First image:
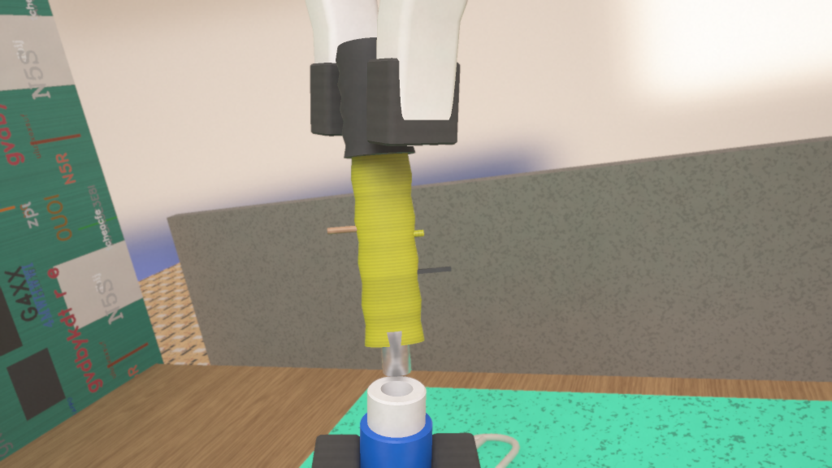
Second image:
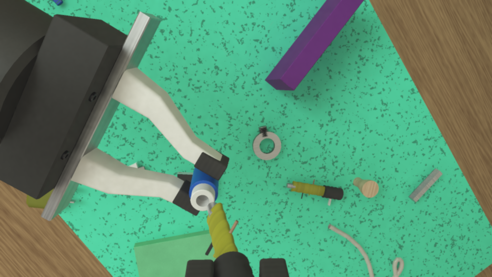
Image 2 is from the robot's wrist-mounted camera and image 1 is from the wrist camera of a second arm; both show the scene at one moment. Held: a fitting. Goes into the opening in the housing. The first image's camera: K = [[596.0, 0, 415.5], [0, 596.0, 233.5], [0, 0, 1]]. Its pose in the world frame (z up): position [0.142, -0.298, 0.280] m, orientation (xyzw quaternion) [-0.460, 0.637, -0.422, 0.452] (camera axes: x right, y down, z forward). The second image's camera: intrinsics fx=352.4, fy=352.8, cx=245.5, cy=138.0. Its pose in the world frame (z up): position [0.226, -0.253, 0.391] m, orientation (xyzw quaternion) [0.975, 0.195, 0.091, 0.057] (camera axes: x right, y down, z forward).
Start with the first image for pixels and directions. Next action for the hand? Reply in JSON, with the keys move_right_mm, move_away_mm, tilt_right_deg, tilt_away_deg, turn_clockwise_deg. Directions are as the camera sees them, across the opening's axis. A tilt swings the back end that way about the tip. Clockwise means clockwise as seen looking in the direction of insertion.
{"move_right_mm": 0.0, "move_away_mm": -5.9, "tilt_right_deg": 5, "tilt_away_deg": -9, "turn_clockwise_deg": 0}

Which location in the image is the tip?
(397, 372)

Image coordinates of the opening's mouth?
(396, 388)

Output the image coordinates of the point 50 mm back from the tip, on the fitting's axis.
(378, 134)

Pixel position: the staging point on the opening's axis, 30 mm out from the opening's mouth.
(398, 244)

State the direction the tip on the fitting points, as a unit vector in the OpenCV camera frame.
[0.08, 0.99, 0.07]

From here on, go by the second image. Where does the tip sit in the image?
(212, 207)

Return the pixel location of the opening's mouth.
(202, 200)

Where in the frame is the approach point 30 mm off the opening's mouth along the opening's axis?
(197, 236)

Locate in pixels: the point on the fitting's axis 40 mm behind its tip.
(227, 258)

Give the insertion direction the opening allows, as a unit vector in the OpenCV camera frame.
[-0.05, -0.32, 0.94]

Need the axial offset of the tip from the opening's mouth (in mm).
0.7 mm

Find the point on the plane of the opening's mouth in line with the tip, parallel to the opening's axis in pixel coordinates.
(212, 206)

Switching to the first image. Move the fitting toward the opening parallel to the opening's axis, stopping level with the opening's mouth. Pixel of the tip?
(397, 375)
